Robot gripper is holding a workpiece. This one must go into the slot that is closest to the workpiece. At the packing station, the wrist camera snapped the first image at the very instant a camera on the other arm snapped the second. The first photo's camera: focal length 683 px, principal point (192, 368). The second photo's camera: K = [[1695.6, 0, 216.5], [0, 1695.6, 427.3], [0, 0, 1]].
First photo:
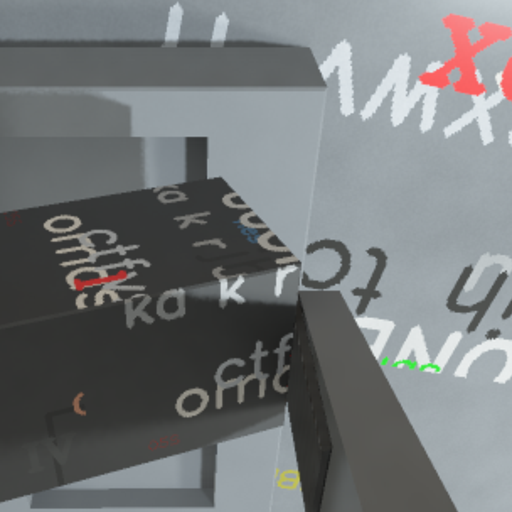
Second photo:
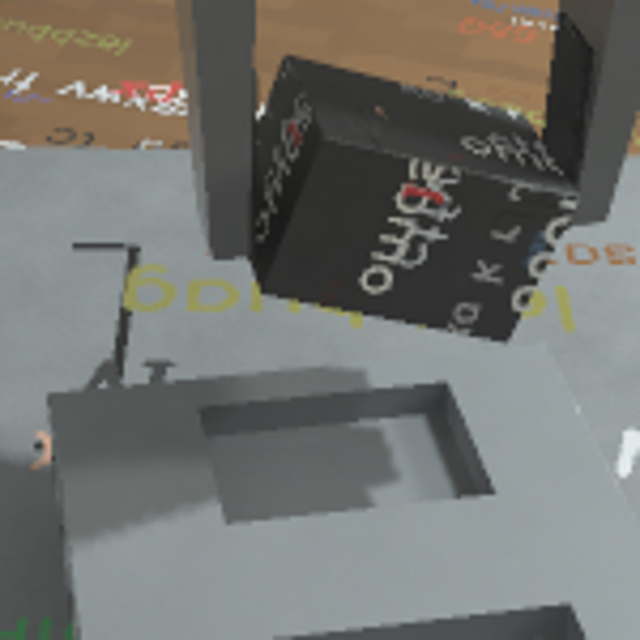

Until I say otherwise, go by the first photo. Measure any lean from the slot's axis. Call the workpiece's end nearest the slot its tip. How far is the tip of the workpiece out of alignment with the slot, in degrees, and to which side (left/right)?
18 degrees, left
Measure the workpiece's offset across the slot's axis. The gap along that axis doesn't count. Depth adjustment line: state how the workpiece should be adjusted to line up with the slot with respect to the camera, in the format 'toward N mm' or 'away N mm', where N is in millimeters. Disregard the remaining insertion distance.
away 7.7 mm
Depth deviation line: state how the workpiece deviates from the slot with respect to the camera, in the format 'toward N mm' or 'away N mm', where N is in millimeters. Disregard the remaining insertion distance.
toward 7.7 mm
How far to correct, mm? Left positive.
2.7 mm
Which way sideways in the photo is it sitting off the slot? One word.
right
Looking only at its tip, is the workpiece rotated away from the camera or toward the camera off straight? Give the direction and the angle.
Away from the camera, 7°
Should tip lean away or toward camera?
toward
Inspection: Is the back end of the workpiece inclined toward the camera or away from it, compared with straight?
The back end is inclined 7° toward the camera.
